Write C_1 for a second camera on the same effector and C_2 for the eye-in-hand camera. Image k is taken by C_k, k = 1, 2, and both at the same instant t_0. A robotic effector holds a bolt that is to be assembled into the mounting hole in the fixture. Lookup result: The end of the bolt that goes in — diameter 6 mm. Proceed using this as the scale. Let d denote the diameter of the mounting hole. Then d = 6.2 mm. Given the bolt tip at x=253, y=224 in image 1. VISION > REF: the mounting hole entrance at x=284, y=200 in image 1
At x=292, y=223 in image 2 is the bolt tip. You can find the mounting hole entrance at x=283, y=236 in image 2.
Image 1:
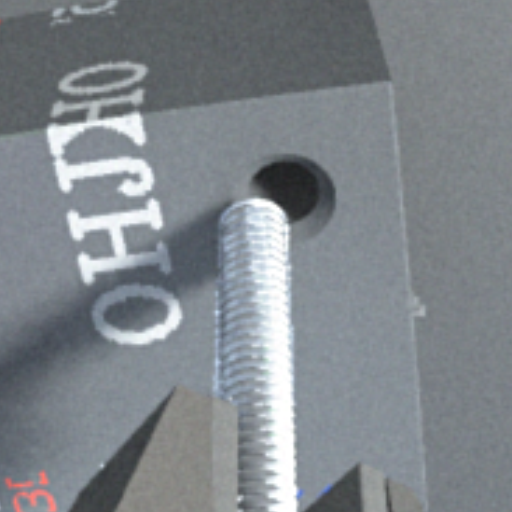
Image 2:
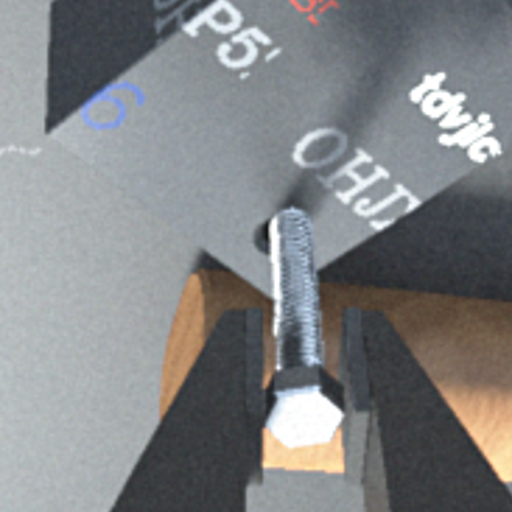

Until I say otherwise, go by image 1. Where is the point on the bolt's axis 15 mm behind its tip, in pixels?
x=253, y=348

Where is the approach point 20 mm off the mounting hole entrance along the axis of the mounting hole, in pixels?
x=294, y=333

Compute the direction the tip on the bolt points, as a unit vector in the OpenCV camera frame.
[0.00, -0.73, 0.69]

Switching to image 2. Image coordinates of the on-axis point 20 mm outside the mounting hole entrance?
x=299, y=341

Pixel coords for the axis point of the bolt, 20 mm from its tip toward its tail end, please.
x=297, y=313

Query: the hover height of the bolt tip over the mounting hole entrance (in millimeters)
0.6

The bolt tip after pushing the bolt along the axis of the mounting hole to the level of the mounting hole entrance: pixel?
x=291, y=220

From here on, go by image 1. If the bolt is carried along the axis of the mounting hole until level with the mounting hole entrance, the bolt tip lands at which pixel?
x=253, y=220

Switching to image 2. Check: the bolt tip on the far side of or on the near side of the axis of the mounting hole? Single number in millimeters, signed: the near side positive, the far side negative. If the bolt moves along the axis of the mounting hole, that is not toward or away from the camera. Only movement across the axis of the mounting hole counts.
2.9

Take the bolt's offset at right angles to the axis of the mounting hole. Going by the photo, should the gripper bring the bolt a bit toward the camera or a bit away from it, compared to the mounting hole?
A bit away from the camera, 2.9 mm.

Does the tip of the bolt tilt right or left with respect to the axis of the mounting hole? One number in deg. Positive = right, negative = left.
3.4

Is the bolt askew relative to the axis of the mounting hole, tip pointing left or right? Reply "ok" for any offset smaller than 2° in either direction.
Right

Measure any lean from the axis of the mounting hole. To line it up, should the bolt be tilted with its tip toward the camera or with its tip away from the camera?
Tilt it 9.2° with its tip toward the camera.

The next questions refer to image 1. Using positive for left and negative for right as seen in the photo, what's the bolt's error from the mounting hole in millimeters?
+2.7 mm

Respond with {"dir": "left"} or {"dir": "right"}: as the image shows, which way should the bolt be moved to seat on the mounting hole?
{"dir": "right"}
